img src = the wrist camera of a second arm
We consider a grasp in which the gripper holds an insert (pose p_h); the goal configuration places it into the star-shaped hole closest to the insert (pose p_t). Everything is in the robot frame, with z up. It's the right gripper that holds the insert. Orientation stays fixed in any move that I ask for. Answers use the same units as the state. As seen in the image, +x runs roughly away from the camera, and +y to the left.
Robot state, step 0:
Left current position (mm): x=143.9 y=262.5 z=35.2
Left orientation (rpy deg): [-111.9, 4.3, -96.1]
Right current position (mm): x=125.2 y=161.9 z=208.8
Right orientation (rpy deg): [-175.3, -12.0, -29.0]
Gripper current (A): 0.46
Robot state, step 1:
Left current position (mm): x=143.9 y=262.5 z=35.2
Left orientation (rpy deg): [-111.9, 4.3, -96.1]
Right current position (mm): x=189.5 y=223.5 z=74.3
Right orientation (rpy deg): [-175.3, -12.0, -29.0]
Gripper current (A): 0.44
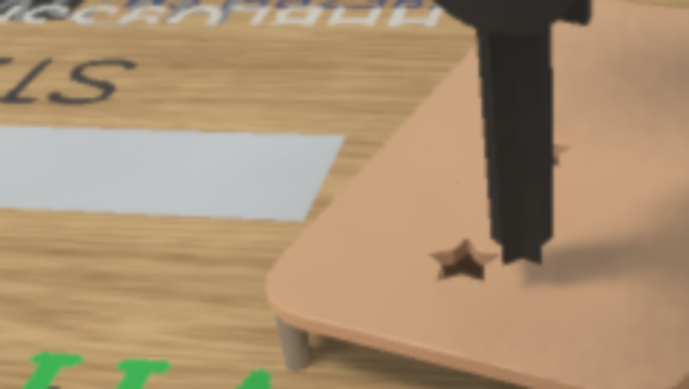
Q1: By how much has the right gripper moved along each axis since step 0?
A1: x=64.3 y=61.6 z=-134.5
